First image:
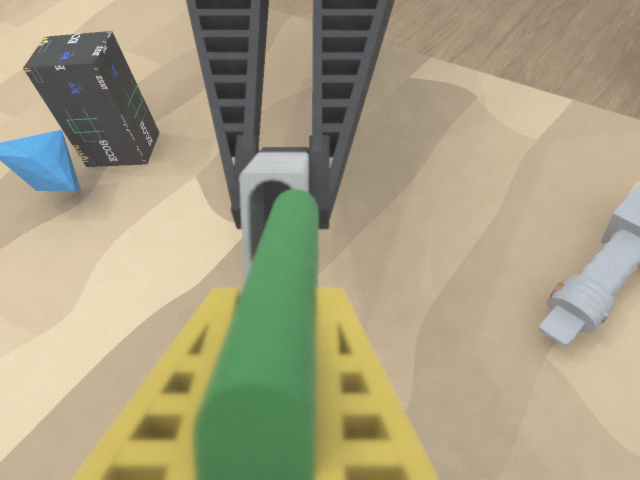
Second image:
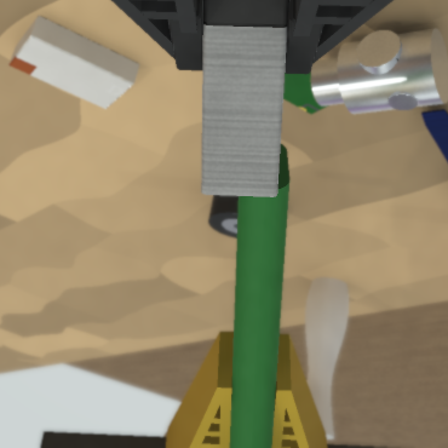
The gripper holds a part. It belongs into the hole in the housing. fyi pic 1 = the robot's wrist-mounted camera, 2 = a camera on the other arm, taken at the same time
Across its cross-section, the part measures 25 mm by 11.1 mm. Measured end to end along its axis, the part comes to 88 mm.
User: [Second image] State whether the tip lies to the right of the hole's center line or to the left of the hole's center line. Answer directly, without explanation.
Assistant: Right
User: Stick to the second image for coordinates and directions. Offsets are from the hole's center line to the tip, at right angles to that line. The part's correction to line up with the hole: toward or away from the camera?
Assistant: Toward
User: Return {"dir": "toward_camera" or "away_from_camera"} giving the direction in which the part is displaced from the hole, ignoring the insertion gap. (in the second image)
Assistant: {"dir": "away_from_camera"}
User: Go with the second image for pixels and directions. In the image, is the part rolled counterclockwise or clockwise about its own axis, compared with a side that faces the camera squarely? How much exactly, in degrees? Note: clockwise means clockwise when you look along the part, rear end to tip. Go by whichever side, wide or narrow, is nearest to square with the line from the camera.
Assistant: 2° clockwise
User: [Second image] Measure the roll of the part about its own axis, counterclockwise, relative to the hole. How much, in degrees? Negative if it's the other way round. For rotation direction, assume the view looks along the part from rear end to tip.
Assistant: 0
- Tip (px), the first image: (295, 238)
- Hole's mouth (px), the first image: (273, 231)
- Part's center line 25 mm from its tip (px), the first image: (290, 272)
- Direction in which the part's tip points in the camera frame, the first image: [0.00, -0.28, 0.96]
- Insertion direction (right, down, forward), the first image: [0.00, -0.28, 0.96]
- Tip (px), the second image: (264, 163)
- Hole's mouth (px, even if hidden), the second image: (240, 162)
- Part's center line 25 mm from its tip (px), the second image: (259, 254)
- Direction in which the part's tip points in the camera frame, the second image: [0.02, -0.91, -0.42]
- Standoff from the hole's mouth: 0.7 mm
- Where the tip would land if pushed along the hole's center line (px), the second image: (264, 160)
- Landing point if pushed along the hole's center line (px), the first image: (296, 237)
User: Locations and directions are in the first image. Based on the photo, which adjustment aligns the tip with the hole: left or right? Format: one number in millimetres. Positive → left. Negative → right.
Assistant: 5.7
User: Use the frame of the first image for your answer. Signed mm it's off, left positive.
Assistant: -5.7 mm
